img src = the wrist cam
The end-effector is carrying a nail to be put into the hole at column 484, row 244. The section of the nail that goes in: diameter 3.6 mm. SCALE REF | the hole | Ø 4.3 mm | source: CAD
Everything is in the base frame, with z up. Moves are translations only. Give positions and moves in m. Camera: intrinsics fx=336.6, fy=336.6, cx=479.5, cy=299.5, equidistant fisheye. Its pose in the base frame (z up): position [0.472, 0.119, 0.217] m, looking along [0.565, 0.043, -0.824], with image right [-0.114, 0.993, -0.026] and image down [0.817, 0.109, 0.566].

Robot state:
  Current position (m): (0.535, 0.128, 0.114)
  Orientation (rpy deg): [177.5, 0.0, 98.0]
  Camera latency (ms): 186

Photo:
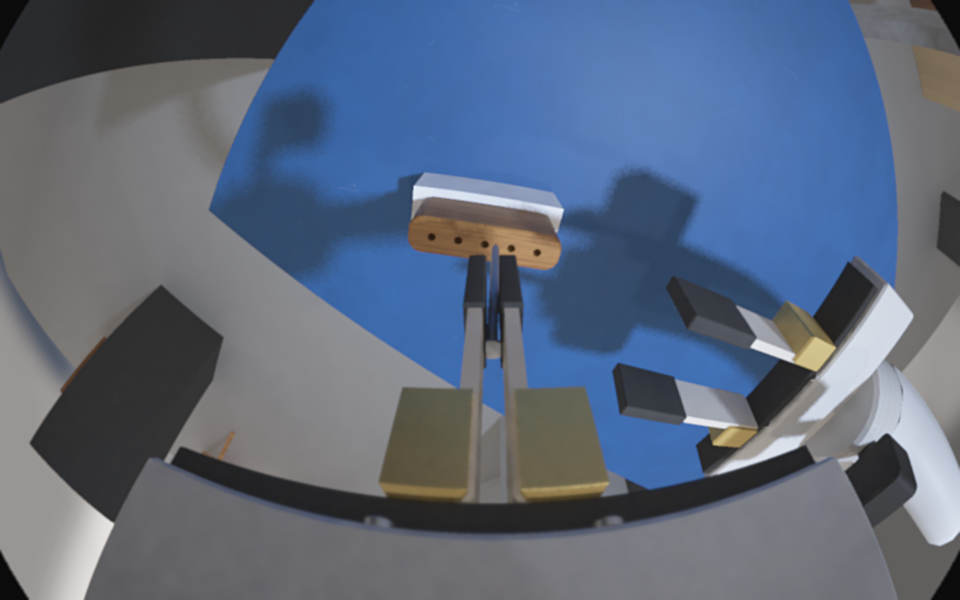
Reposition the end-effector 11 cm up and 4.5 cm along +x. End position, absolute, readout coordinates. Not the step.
(0.580, 0.128, 0.224)
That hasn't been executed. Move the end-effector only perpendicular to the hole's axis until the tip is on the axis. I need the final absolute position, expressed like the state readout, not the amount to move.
(0.541, 0.124, 0.114)
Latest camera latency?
186 ms
